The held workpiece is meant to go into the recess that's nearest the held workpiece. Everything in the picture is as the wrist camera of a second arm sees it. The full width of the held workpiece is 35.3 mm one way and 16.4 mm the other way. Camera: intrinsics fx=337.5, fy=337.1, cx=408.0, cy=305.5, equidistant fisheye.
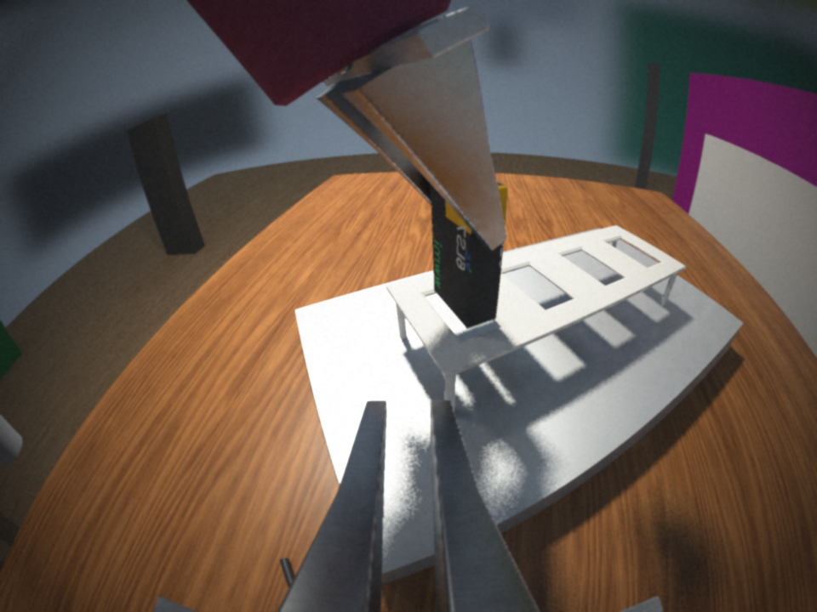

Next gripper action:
It's lined up and straight, so slide it straight in.
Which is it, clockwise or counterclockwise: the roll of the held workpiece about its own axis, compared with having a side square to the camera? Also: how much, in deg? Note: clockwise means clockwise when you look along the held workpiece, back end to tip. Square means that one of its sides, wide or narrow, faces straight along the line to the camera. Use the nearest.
Counterclockwise, 31°
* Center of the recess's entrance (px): (461, 308)
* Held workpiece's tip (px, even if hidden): (463, 305)
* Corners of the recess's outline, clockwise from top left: (424, 293), (460, 283), (502, 325), (461, 340)
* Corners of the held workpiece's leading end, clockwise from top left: (436, 292), (459, 285), (493, 319), (467, 328)
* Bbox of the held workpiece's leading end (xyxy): [436, 285, 493, 328]
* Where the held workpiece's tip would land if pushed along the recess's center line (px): (463, 308)
